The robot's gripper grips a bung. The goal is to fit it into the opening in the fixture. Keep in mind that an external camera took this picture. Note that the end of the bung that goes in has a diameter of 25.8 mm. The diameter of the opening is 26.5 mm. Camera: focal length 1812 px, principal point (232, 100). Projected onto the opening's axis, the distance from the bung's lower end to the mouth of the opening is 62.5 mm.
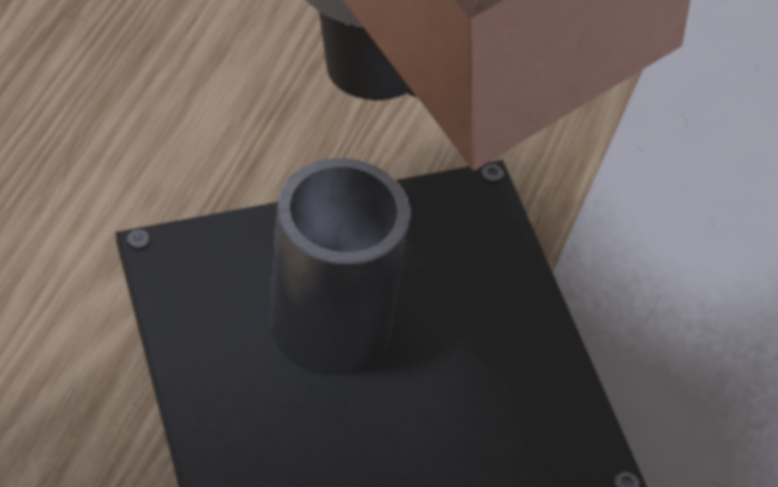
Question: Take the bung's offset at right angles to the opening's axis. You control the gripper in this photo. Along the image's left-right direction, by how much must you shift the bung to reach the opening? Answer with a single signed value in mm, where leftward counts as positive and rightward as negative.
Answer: +3.5 mm

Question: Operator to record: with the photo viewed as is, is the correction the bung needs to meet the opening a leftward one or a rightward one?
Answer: Leftward

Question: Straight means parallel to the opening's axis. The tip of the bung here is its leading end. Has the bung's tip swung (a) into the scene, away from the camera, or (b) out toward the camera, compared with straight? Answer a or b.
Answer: b

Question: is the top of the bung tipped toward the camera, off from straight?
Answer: no

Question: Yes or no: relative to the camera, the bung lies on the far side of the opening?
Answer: No

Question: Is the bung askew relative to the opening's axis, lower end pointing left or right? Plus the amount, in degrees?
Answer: 3° right

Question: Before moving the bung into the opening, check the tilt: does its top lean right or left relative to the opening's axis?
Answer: left

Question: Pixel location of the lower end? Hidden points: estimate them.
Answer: (375, 66)

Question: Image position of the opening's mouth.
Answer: (343, 208)

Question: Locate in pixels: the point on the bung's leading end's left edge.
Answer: (326, 63)

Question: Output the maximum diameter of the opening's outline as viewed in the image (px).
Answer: 108

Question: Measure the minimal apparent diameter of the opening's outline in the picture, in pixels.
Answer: 85

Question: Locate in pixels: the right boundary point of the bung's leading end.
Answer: (424, 70)

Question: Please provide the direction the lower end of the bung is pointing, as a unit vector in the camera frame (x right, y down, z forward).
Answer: [0.03, 0.72, 0.69]

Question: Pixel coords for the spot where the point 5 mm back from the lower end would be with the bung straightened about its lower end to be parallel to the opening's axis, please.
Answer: (377, 51)

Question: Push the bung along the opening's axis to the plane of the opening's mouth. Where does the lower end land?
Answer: (354, 238)

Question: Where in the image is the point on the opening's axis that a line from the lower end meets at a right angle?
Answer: (362, 36)

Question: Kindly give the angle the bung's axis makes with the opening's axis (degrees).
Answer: 6
